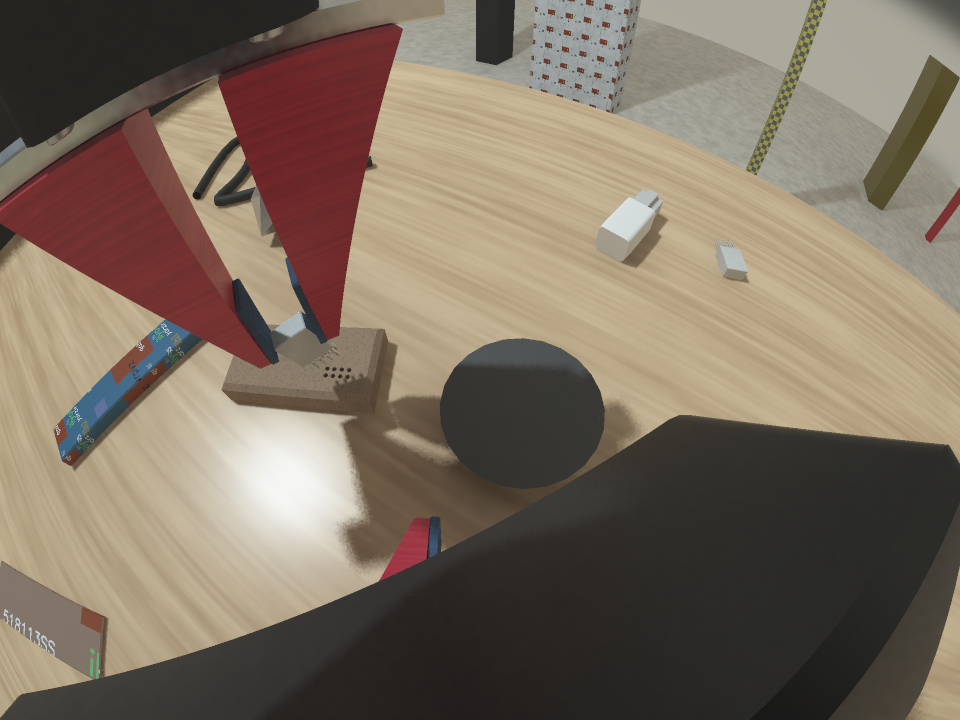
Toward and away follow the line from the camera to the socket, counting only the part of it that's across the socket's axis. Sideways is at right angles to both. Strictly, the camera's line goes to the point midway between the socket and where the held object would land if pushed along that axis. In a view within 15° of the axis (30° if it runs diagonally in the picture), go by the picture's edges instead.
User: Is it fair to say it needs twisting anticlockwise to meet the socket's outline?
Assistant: No
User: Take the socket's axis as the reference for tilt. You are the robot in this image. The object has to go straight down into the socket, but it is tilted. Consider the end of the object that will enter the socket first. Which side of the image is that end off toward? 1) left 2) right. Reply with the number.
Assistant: 2
